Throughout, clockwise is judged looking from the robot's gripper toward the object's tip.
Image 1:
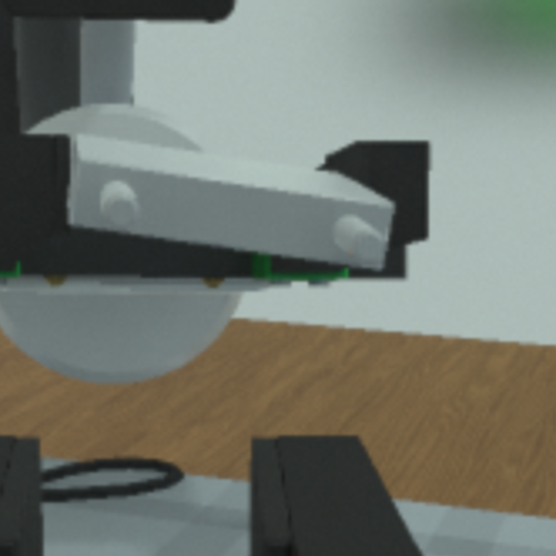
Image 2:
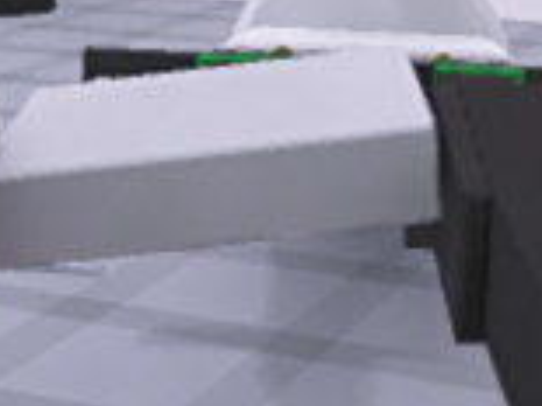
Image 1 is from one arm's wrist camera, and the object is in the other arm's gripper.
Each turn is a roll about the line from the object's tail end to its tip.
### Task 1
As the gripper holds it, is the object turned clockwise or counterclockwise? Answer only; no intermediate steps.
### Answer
Counterclockwise
